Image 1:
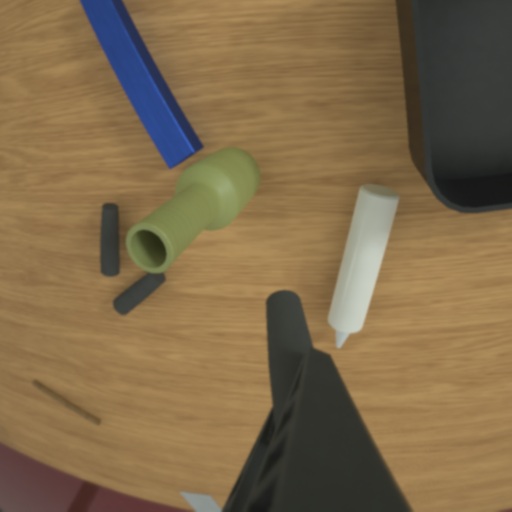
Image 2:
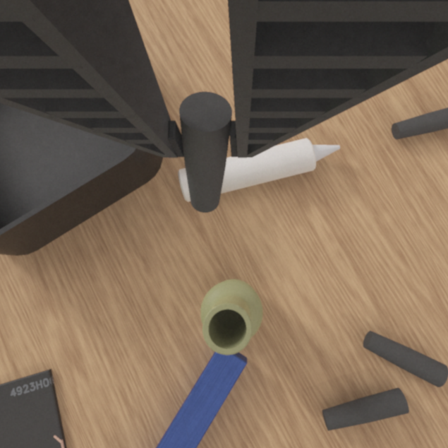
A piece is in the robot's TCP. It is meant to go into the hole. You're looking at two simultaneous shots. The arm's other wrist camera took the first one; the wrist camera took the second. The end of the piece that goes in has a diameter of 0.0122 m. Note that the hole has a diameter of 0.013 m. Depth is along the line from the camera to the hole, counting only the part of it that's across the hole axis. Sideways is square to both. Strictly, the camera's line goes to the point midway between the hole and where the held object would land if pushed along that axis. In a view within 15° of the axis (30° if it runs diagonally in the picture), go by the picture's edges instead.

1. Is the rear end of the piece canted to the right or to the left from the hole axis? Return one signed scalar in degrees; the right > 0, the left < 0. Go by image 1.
19

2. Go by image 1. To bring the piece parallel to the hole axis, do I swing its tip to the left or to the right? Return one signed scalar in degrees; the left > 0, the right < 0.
-19

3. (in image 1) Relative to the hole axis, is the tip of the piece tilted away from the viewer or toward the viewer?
toward

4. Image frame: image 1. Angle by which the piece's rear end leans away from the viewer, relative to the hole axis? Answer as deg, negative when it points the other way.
2

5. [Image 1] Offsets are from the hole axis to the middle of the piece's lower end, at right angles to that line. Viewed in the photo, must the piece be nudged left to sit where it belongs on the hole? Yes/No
Yes

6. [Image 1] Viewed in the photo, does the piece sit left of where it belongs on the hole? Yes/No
No
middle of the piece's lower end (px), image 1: [283, 302]
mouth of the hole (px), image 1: [148, 249]
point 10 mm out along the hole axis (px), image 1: [132, 263]
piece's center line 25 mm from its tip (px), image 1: [294, 373]
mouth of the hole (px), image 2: [227, 328]
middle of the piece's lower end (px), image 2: [205, 199]
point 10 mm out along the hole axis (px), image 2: [226, 333]
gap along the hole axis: 3.7 mm
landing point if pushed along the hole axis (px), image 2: [206, 201]
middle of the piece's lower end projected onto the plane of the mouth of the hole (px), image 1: [285, 295]
